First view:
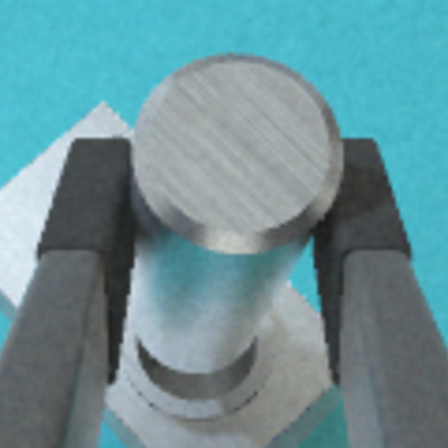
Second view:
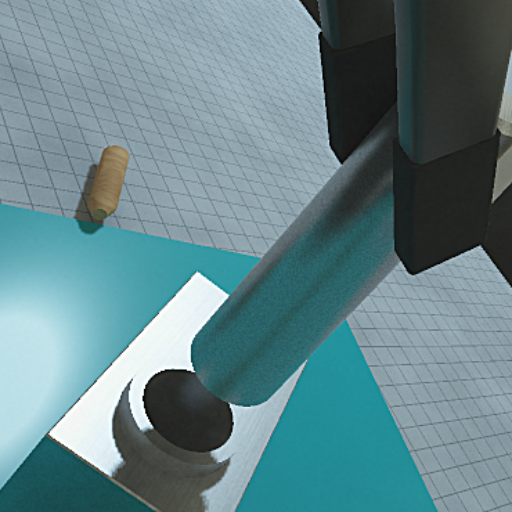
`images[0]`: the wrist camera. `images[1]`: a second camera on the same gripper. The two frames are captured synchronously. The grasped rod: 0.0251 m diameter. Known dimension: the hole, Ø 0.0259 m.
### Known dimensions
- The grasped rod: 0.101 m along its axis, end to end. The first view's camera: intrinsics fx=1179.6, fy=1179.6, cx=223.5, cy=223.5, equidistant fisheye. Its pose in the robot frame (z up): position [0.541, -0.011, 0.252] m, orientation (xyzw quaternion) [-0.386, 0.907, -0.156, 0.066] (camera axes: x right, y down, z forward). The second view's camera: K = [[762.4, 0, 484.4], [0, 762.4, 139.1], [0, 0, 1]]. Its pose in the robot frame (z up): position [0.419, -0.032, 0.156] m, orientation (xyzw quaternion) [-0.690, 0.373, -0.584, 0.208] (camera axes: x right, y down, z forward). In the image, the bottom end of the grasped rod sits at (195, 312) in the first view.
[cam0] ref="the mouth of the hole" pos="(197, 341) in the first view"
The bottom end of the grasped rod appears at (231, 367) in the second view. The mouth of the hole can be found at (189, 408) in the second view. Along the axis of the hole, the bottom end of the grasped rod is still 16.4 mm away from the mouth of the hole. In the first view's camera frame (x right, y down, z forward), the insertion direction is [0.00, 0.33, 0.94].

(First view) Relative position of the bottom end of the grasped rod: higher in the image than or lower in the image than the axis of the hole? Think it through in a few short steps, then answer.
Leading end at (195, 312), hole at (197, 341)
Gap along the axis ≈ 16.4 mm
Pushed straight in, it lands at (197, 333)
Its miss has a component of 8.3 px toward the top of the picture
Scale that way ≈ 4.57 px/mm
Offset = 8.3 / 4.57 = 1.8 mm
So: Higher
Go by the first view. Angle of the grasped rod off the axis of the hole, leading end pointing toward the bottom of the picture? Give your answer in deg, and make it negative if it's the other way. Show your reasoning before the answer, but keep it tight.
Leading end at (195, 312)
50 mm back along its center line: (211, 252)
If it were straight, that would be at (188, 229)
The difference has a component of 21.5 px toward the bottom of the picture
At about 5.99 px/mm, that's 21.5 / 5.99 = 3.6 mm
Its back end leans asin(3.6 / 50) = 4° that way, so its leading end points toward the top of the picture
So: -4
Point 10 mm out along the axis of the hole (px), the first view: (196, 329)
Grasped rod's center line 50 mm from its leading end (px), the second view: (345, 242)
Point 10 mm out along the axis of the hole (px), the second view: (211, 383)
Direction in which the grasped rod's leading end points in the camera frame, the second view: [-0.65, 0.69, 0.33]
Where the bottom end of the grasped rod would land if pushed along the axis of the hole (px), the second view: (195, 408)
